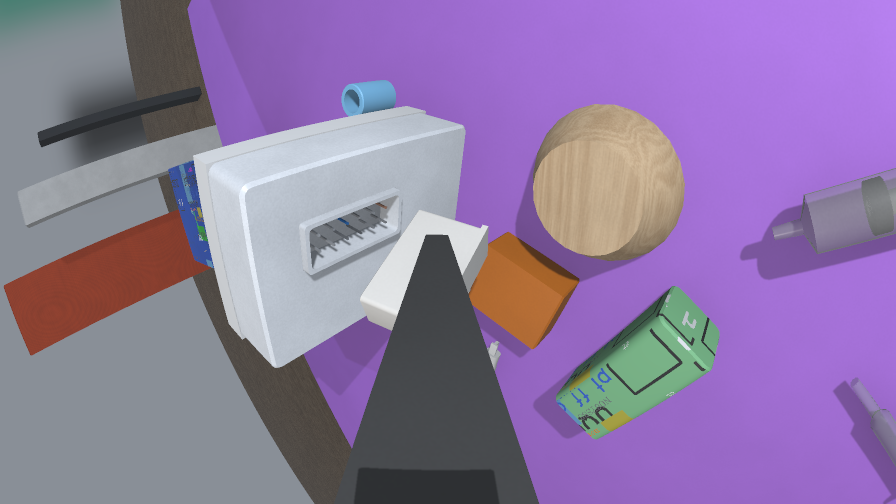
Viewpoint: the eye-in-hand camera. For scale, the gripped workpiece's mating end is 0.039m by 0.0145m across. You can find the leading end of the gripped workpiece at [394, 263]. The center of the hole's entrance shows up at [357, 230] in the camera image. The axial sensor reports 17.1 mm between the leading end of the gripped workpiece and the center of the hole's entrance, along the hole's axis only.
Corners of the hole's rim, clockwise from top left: [308, 230], [399, 194], [397, 230], [312, 270]
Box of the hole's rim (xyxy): [308, 194, 399, 270]
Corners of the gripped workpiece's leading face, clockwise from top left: [419, 207], [424, 235], [368, 322], [358, 298]
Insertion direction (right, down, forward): [-0.77, -0.40, 0.49]
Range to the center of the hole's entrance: 14.5 cm
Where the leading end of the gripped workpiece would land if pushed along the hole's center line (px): [360, 243]
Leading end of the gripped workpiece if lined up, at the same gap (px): [393, 250]
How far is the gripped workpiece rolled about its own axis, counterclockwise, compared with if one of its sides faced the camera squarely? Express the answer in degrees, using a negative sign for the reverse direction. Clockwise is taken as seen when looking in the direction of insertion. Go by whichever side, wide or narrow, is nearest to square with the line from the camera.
-30.1
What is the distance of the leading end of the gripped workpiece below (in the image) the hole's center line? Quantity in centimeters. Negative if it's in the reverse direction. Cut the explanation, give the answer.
0.35
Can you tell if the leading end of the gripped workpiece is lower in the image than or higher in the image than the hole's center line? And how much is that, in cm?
Lower, 0.35 cm
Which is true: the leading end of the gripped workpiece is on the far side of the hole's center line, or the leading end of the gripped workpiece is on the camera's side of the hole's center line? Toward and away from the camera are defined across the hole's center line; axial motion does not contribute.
Far side
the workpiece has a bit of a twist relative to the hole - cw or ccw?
ccw
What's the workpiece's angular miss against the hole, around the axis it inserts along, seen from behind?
22.0 degrees counterclockwise
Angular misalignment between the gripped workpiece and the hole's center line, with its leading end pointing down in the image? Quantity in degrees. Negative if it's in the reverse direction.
9.0
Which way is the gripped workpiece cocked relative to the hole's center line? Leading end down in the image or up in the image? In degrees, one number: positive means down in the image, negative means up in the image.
9.0
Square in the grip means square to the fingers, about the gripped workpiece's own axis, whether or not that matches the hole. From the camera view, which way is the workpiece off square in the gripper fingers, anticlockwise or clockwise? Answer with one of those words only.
anticlockwise
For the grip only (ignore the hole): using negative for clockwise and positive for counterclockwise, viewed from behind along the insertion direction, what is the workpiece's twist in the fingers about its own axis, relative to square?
16.0°
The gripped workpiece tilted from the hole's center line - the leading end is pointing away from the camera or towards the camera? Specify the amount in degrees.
Towards, 11.0°
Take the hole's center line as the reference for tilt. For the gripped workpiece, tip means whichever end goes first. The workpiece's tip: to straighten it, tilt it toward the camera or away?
Away, by 11.0°.
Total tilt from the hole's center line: 14.1°
